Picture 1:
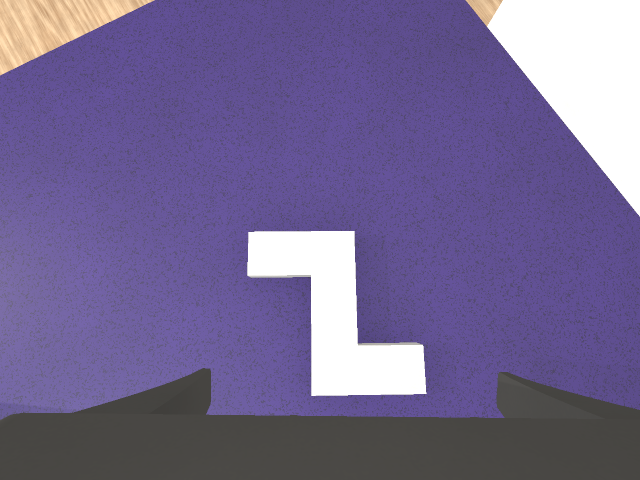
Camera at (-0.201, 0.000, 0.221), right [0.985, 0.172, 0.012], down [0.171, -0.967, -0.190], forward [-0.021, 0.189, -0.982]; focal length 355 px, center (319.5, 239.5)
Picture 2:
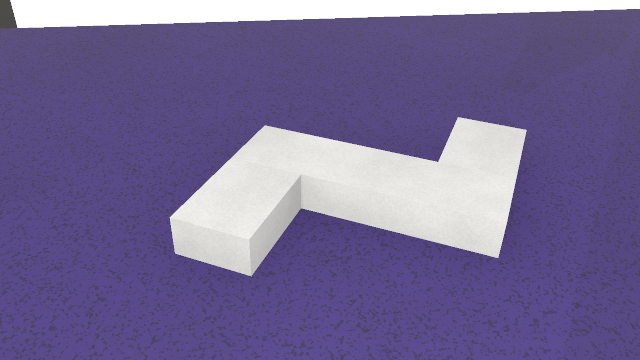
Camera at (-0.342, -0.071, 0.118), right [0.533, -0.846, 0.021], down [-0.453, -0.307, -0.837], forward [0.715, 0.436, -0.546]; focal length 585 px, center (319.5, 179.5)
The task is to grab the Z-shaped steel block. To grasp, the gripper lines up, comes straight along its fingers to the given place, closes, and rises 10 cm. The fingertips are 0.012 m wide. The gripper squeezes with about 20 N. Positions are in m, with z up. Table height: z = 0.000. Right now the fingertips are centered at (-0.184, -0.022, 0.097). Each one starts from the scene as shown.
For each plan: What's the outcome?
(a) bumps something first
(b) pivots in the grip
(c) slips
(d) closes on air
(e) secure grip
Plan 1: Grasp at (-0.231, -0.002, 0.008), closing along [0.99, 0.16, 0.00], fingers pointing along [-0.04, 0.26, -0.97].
a
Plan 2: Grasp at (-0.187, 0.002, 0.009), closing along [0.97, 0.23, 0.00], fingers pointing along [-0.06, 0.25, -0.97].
e
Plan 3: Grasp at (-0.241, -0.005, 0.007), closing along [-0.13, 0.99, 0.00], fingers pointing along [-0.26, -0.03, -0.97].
b
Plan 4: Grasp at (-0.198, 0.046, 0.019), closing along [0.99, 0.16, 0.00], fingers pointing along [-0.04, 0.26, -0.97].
d
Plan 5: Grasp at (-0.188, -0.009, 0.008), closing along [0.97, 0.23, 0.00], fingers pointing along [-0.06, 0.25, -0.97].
e
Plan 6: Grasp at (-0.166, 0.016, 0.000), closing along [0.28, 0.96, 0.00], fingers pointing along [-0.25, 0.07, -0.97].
a
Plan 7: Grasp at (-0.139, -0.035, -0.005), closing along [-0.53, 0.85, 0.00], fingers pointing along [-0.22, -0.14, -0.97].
a
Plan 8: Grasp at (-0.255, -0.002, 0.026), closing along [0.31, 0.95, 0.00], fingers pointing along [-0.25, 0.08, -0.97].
d
